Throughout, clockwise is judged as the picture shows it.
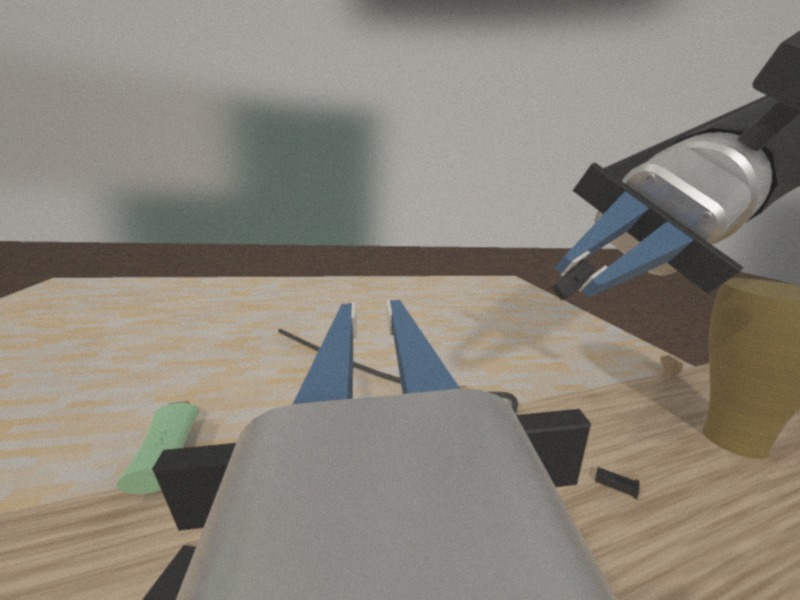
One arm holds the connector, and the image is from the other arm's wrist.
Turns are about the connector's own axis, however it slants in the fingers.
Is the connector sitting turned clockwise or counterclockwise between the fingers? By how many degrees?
Clockwise, 18°
